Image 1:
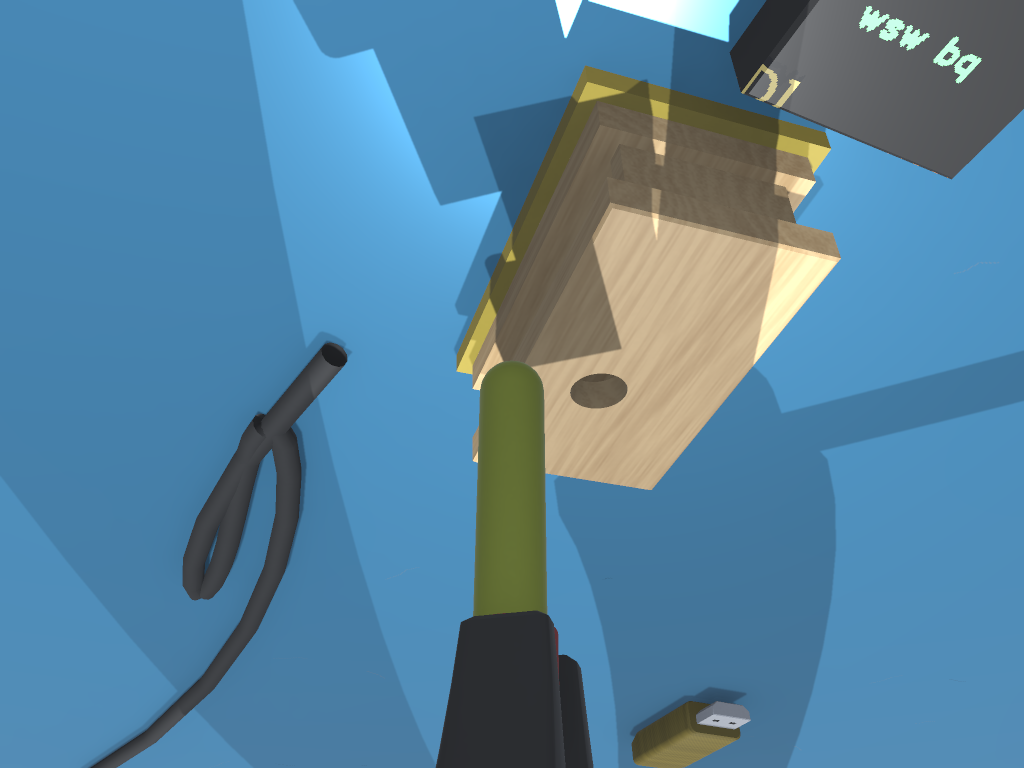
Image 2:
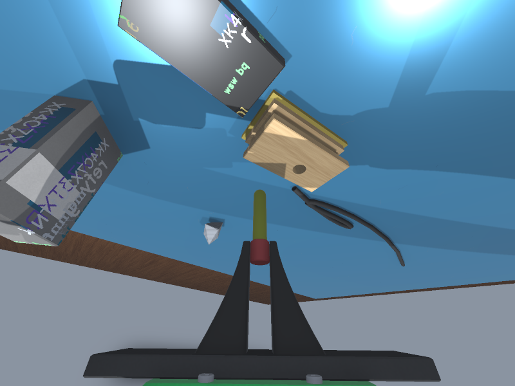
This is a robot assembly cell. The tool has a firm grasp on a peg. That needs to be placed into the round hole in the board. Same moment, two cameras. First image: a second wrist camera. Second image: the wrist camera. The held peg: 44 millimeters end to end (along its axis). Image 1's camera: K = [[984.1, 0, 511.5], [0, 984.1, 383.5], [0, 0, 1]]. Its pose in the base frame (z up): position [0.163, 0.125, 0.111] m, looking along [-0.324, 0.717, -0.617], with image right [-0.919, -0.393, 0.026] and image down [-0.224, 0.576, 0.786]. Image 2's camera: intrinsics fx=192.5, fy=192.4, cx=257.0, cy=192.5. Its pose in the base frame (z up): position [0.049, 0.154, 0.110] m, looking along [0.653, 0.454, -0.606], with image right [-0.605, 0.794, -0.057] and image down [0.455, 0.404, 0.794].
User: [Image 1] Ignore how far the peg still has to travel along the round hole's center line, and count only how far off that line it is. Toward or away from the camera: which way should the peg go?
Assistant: Away from the camera
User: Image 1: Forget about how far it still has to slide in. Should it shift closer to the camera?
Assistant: No
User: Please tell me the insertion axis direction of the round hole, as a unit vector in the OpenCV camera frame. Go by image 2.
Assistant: [0.06, -0.79, 0.61]
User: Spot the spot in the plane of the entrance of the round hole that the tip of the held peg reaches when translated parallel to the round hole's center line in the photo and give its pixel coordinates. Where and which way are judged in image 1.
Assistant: x=509, y=291
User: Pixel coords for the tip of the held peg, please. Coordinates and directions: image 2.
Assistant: x=259, y=190
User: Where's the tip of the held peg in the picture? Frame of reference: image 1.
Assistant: x=512, y=366
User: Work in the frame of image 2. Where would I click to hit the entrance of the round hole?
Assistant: x=299, y=169
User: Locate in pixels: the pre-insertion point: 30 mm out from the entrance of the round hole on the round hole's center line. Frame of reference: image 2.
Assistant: x=303, y=210
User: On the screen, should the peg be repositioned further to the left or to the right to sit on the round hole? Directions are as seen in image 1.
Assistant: It should be repositioned further to the right.
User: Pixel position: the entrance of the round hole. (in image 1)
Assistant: x=598, y=391
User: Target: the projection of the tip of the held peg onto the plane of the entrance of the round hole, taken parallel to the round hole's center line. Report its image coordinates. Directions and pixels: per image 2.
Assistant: x=260, y=175
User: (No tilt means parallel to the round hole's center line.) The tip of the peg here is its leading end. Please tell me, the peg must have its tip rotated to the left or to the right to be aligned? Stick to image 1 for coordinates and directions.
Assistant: To the left.
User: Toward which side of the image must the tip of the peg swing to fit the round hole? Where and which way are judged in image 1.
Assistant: Left
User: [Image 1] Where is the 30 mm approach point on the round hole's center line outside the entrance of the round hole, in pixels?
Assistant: x=617, y=578
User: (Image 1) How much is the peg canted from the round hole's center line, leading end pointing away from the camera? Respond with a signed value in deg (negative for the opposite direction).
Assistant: -3
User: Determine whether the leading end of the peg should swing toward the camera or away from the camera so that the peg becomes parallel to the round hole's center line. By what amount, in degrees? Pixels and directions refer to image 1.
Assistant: away, 3 deg
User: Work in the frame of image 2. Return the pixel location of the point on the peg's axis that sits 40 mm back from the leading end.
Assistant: x=259, y=255
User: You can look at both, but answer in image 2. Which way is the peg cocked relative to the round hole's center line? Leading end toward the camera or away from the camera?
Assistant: toward
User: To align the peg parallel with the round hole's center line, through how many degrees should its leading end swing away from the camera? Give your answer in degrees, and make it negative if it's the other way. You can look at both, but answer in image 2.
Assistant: 3
